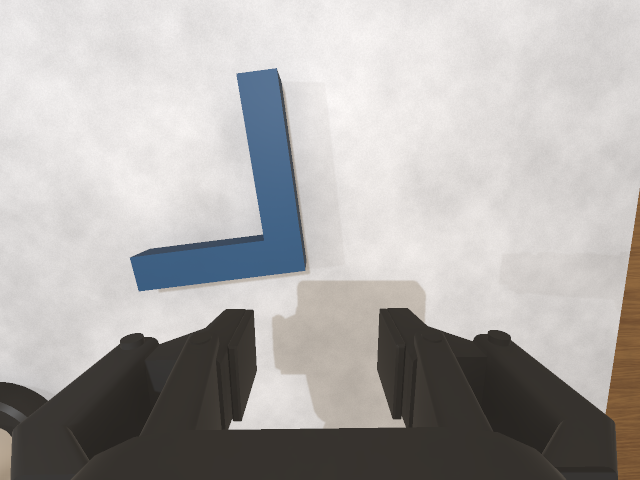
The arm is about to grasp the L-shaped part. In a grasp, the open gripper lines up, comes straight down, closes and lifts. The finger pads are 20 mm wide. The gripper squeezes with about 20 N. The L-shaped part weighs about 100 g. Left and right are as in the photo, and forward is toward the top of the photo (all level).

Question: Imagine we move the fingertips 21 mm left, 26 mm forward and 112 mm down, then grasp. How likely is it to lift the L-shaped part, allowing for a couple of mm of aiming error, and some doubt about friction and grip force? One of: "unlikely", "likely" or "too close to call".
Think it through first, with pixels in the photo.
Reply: Open fingertips: [255, 212] and [312, 211]
Their height above the table: 13 mm
Way in: clear.
The fingers overlap it by 11 mm from their tips.
Width at the pads: 24 mm
Once gripped, the pads press on it head-on.
Weight: about 100 g
Center of mass: [246, 214], 23 mm horizontally from the middle of where it's gripped
The pads can hold that.
Answer: likely

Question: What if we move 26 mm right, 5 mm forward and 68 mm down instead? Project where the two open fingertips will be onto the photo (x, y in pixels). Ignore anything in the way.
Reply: [331, 261] and [401, 261]

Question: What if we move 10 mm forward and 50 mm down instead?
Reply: [276, 261] and [356, 261]
